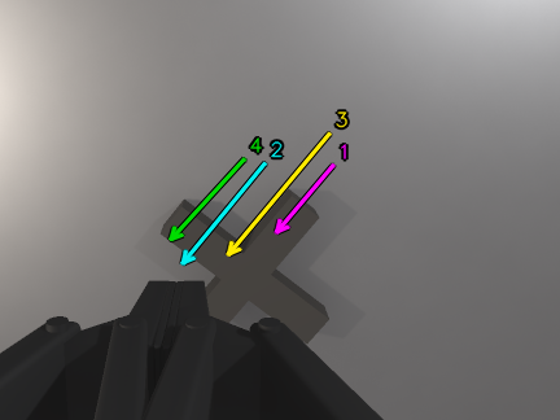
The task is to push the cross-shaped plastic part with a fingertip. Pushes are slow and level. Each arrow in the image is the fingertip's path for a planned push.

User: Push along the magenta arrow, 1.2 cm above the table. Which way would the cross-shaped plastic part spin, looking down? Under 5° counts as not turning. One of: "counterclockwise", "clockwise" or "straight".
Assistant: straight
